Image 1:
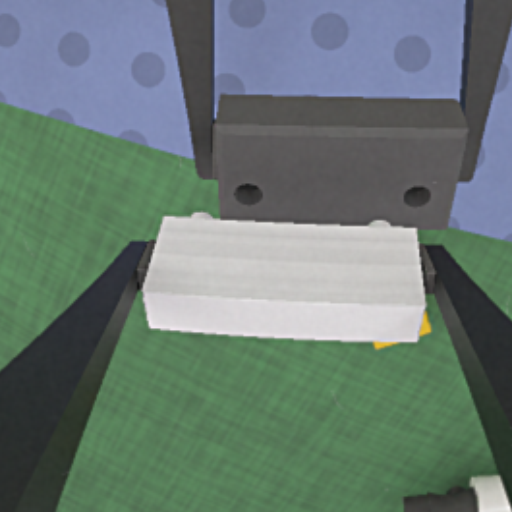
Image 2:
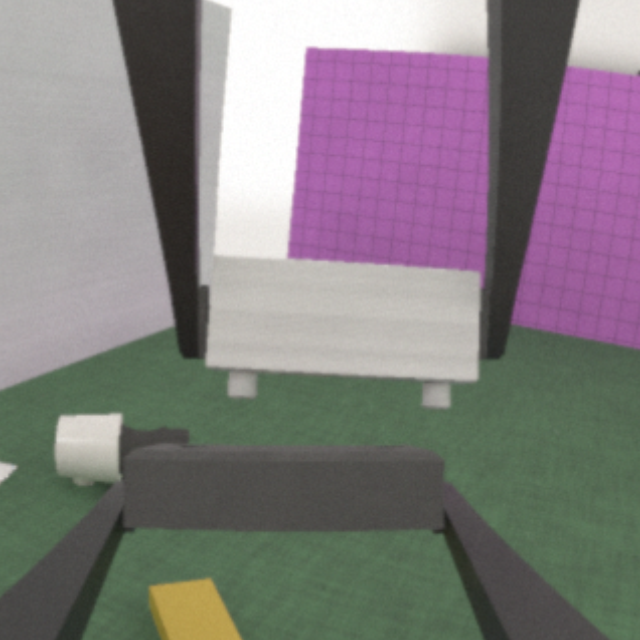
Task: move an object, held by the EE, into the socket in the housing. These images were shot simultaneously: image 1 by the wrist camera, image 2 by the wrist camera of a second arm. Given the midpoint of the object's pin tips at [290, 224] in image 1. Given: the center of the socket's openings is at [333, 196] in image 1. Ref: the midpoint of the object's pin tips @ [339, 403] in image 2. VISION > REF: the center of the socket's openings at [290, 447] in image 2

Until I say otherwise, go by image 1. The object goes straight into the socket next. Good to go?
No. Swing the object's rear end 3° to the right, pivoting on its leading end. Shift the object 11.5 mm to the right. Then slide it straight in.
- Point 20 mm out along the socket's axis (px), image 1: [337, 249]
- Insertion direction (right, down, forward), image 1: [-0.01, -0.53, 0.85]
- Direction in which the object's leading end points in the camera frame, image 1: [0.04, -0.51, 0.86]
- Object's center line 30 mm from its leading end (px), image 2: [346, 276]
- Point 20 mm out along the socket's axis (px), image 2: [290, 360]
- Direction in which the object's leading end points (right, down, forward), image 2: [-0.06, 0.99, -0.11]
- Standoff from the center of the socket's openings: 10.1 mm
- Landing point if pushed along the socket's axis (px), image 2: [339, 447]
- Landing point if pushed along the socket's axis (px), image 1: [290, 198]
